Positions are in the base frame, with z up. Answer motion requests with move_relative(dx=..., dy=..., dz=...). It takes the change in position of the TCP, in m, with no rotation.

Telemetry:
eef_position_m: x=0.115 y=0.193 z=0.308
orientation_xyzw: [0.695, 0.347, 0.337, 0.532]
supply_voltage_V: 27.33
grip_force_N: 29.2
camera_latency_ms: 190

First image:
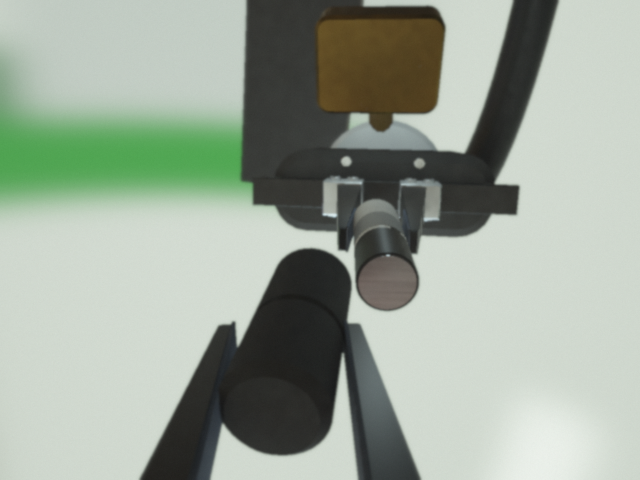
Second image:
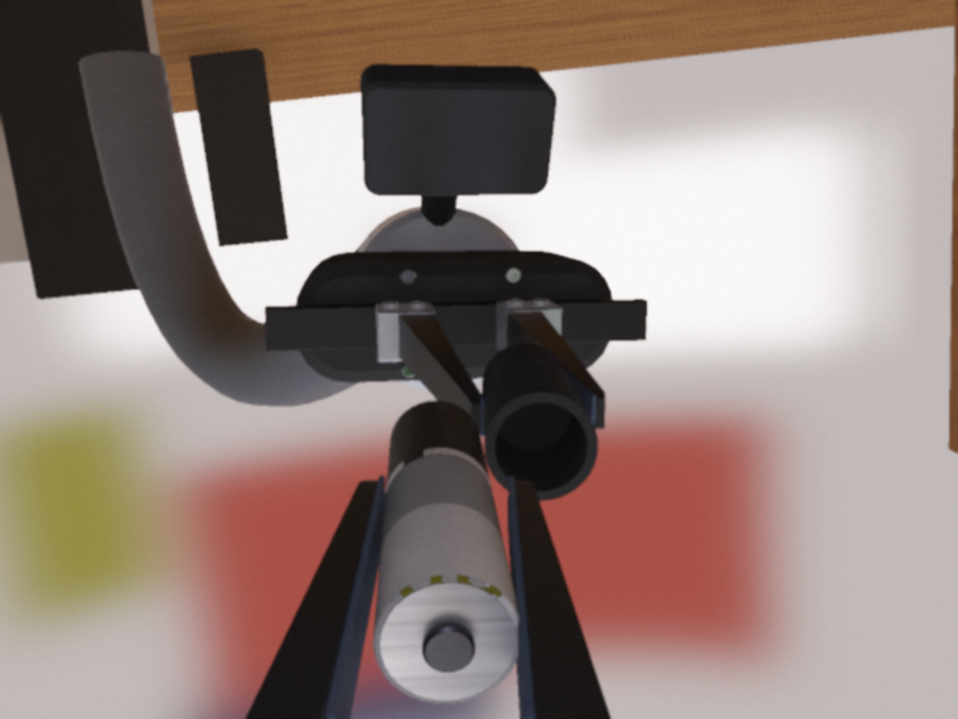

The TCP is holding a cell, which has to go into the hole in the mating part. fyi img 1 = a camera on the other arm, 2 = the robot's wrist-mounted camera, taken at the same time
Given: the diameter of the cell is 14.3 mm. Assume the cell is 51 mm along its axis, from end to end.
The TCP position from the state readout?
x=0.115 y=0.193 z=0.308
